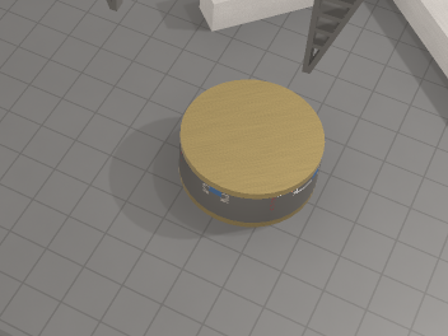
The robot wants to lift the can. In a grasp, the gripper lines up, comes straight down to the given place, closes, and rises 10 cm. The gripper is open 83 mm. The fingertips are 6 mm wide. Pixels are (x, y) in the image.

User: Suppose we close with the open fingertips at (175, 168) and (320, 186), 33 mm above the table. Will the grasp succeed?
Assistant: No.
